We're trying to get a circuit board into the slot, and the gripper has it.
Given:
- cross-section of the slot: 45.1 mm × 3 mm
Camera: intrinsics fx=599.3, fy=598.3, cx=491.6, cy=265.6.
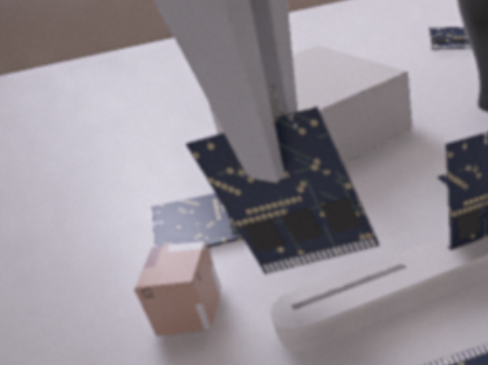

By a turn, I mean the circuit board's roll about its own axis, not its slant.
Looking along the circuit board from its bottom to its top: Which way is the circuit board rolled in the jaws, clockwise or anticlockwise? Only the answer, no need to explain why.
clockwise
